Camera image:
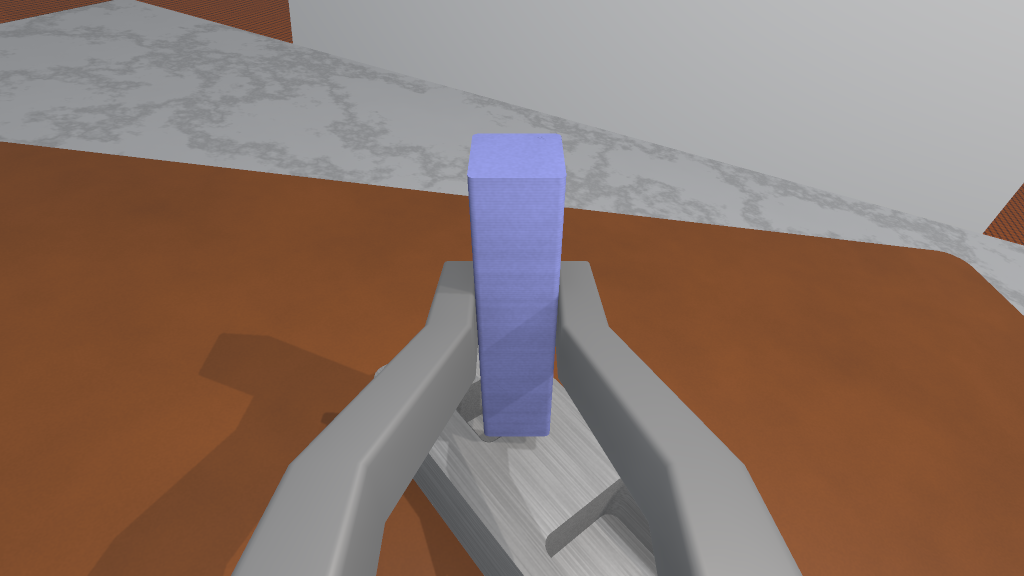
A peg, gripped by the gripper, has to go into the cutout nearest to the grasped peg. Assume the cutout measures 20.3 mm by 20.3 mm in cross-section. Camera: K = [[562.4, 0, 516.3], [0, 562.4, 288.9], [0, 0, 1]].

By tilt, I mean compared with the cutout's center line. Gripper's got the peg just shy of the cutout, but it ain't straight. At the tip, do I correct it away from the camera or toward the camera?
Toward
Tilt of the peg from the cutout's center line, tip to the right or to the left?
Right
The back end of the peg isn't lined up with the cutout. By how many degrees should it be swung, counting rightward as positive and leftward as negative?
+8°
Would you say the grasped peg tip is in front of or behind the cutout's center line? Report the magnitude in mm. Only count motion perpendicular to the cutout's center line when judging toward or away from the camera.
5 mm in front
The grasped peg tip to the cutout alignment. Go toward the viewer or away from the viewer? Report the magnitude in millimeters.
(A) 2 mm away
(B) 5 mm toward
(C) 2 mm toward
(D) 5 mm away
D
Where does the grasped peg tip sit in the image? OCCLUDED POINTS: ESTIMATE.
[516, 409]
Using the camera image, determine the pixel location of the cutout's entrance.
[492, 403]
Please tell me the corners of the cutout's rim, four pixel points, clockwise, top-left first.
[446, 396], [498, 369], [539, 411], [486, 443]
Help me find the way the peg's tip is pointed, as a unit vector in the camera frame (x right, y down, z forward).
[0.00, 0.76, 0.66]
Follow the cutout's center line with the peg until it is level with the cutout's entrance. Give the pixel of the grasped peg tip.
[513, 423]
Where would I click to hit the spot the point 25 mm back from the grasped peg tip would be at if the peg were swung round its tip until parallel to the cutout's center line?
[530, 349]
